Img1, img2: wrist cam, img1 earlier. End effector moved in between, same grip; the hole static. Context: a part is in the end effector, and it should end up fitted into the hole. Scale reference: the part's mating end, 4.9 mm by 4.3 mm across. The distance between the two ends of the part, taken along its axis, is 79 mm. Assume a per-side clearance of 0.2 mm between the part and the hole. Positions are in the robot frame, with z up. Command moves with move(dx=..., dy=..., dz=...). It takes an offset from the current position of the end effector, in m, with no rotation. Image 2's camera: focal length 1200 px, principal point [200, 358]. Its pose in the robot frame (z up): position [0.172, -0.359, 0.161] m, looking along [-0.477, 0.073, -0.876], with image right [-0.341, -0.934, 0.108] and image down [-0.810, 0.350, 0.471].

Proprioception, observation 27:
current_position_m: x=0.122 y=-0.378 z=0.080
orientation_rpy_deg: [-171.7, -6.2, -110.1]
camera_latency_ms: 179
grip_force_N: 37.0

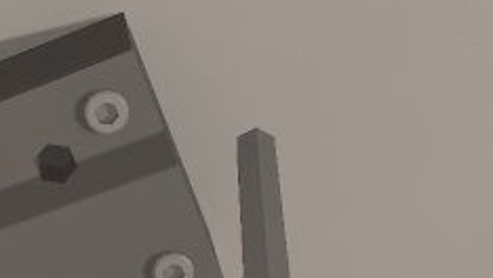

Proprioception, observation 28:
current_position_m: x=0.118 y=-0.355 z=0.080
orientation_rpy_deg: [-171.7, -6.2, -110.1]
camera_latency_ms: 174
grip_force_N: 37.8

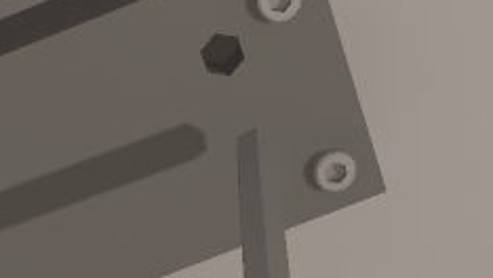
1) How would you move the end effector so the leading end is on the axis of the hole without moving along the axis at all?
move(dx=0.009, dy=0.000, dz=0.000)
